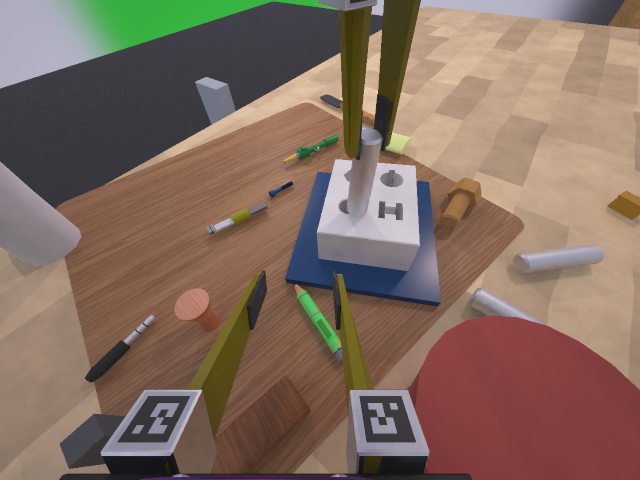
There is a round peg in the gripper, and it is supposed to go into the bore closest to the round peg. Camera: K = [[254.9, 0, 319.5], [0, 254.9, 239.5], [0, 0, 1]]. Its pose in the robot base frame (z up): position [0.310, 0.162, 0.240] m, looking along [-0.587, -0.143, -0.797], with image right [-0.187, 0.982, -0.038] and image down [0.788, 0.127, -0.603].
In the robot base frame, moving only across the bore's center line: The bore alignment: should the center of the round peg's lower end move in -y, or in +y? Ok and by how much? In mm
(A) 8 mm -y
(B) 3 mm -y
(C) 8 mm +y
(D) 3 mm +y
A

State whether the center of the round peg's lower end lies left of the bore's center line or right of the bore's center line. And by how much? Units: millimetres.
Right, 8 mm

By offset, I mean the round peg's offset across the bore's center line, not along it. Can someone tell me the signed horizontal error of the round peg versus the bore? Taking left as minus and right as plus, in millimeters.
+8 mm

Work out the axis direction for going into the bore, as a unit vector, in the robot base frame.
[0.00, 0.00, -1.00]

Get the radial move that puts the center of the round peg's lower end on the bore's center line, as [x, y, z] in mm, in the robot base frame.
[-5.9, -8.3, 0.0]

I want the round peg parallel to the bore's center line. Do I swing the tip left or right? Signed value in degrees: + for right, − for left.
2

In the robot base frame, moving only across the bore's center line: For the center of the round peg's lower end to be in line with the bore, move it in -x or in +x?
-x

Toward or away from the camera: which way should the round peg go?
Away from the camera

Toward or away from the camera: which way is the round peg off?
Toward the camera

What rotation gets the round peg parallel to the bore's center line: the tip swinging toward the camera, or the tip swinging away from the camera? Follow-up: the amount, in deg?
Toward, 1 deg

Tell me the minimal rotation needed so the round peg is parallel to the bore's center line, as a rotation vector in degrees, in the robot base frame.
[2, -1, 0]
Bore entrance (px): (349, 205)
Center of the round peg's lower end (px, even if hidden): (356, 210)
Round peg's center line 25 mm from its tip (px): (359, 191)
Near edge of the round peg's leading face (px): (356, 216)
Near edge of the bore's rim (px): (348, 213)
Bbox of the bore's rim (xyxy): [338, 198, 359, 213]
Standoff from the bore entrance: 1 mm
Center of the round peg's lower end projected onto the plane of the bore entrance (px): (356, 211)
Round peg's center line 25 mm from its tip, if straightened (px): (358, 191)
